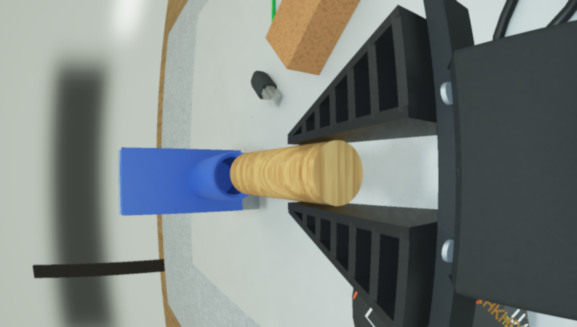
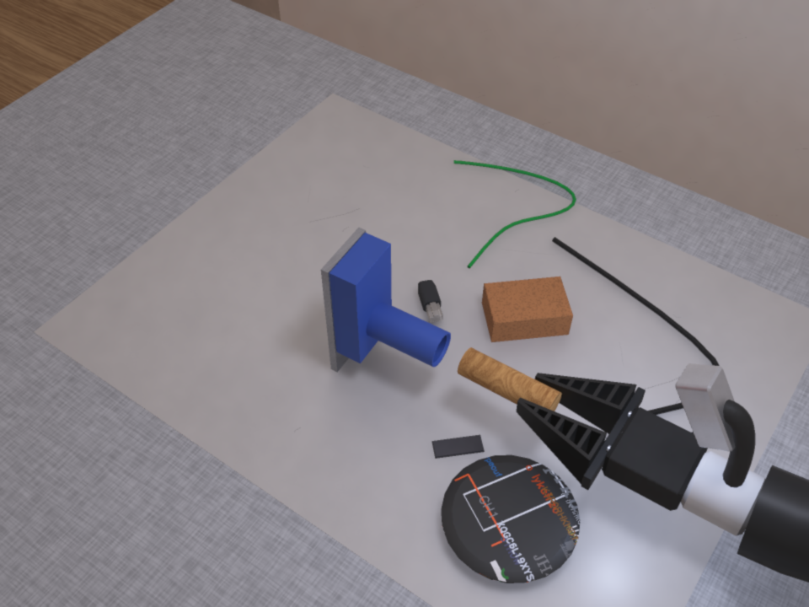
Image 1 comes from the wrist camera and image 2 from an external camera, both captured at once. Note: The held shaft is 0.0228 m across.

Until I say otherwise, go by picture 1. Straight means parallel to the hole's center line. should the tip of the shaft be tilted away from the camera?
no

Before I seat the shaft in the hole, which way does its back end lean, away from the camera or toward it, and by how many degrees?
Toward the camera, by 2 degrees.

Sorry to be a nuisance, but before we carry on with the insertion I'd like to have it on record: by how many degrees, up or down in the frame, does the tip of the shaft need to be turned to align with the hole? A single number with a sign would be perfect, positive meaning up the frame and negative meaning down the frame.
-3°
